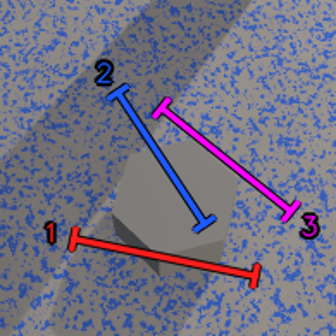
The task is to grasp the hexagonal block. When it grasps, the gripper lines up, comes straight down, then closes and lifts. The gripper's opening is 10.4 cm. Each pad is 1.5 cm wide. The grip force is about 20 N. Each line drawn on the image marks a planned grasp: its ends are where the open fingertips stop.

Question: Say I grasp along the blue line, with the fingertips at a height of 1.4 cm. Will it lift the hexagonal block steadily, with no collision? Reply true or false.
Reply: false
